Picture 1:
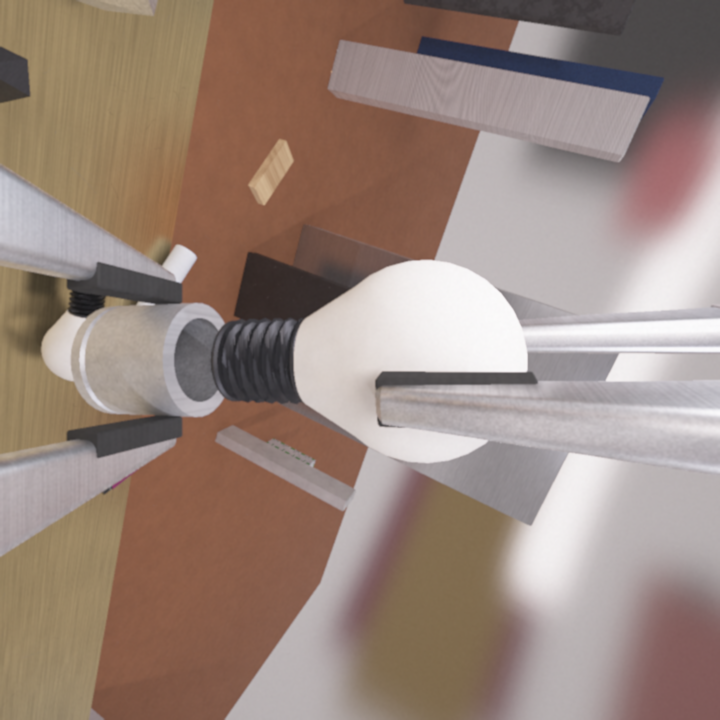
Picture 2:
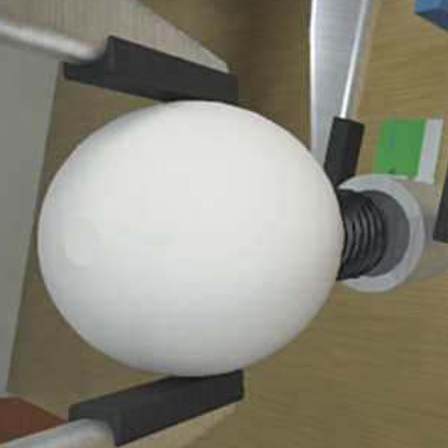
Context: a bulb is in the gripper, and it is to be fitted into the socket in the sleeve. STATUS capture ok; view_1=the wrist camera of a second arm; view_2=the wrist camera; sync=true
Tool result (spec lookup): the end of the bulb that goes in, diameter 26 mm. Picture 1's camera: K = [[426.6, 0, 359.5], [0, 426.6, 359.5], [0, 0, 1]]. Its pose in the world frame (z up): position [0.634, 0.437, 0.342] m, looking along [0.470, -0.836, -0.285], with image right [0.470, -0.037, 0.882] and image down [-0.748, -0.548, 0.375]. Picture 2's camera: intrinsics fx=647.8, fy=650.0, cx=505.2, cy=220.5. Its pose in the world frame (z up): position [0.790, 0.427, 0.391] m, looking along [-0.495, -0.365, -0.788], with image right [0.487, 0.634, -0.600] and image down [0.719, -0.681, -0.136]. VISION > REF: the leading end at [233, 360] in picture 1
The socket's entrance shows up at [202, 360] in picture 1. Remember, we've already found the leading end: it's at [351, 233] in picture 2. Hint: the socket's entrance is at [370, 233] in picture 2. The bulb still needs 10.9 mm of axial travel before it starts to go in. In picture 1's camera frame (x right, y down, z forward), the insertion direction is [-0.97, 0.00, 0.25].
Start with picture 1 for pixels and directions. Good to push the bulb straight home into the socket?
Yes. It's lined up and straight, so push it straight in.
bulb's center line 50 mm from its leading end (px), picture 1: [391, 361]
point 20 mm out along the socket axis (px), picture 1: [259, 360]
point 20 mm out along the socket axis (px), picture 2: [335, 234]
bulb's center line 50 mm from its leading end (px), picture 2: [231, 237]
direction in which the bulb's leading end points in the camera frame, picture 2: [0.28, 0.00, 0.96]
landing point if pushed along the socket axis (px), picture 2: [369, 233]
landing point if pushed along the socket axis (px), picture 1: [202, 360]
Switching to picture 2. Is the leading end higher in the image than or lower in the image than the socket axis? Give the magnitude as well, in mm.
0.0 mm
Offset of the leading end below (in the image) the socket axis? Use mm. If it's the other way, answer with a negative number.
0.0
